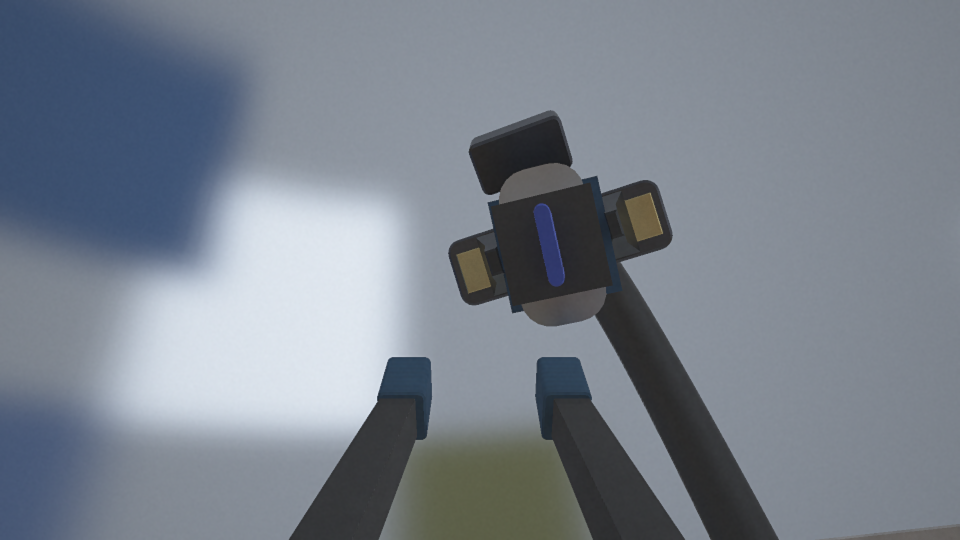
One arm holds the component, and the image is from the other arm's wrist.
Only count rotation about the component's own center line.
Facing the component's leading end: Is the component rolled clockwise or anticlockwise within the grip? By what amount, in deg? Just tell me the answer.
5° clockwise
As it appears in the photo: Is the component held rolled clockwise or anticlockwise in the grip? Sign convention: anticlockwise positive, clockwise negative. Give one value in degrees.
-5
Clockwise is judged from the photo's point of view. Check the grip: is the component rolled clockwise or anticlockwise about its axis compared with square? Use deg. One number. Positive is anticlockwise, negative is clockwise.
-5
